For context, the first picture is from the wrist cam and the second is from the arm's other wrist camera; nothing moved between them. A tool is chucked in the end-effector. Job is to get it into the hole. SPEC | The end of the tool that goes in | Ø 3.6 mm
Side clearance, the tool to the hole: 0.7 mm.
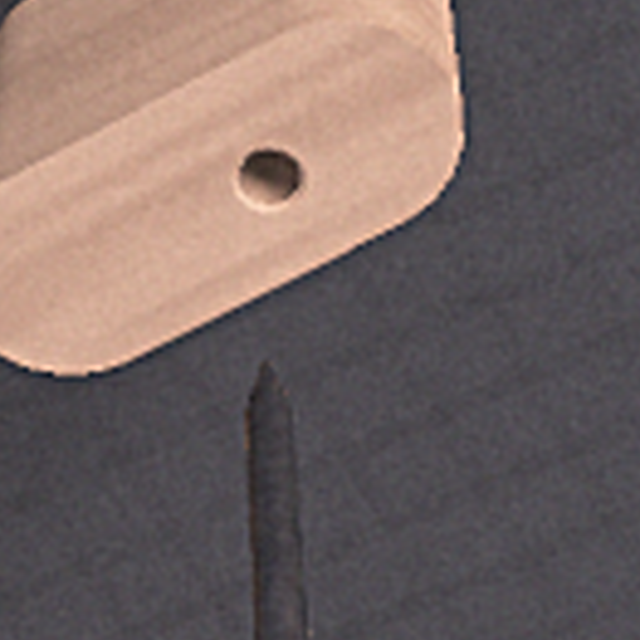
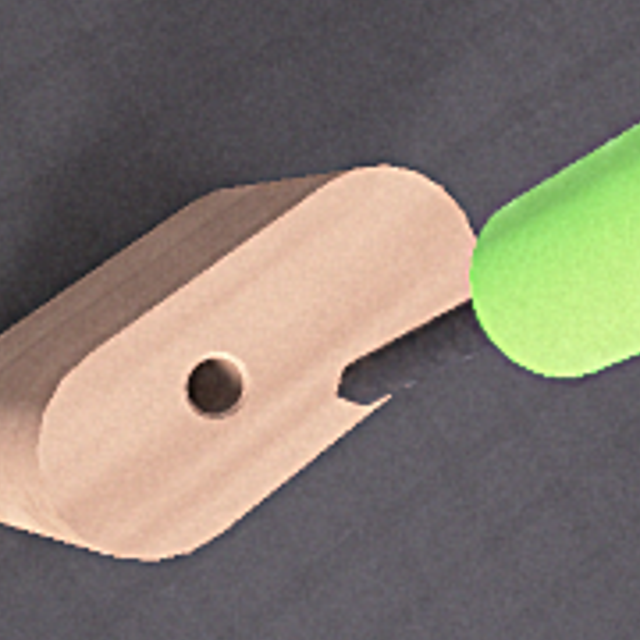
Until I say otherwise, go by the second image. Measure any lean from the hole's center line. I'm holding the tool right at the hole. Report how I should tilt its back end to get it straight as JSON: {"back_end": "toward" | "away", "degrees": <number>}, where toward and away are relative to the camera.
{"back_end": "away", "degrees": 5}
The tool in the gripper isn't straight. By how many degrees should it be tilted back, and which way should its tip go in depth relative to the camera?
5°, tip toward the camera
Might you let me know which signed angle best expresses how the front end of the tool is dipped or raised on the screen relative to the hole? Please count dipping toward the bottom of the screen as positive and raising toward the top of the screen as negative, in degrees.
+11°
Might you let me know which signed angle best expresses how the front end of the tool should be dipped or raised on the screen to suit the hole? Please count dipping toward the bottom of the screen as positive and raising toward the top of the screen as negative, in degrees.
-11°
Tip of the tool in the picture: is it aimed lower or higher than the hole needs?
lower
